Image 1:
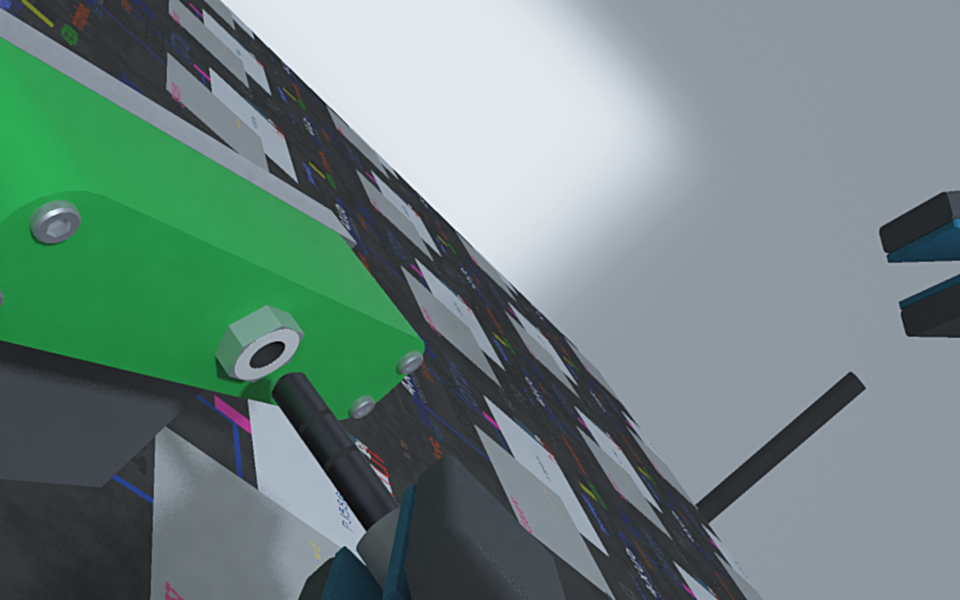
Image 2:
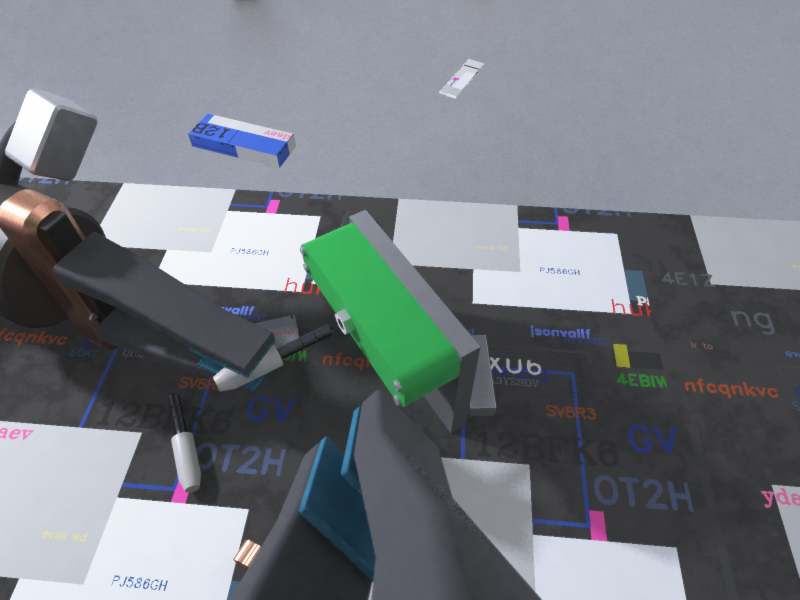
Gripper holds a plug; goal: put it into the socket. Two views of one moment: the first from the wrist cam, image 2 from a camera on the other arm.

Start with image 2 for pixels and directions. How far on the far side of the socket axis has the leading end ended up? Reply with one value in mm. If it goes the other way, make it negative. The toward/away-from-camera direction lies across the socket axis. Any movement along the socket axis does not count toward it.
0
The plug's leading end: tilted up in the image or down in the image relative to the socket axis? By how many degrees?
0°
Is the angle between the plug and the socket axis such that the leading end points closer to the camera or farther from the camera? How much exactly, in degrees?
Farther, 1°
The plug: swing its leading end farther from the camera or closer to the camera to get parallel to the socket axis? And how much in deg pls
Closer, 1°
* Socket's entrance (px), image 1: [267, 354]
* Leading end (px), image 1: [285, 381]
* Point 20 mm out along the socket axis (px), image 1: [331, 447]
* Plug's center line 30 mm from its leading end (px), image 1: [389, 527]
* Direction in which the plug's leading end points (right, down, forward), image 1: [-0.59, -0.70, 0.40]
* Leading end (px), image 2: [330, 328]
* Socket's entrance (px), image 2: [340, 324]
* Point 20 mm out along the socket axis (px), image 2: [306, 340]
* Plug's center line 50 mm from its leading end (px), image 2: [240, 372]
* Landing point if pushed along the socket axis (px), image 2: [340, 324]
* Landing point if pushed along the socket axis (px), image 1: [267, 354]
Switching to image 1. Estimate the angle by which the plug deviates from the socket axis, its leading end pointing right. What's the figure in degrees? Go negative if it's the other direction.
-1
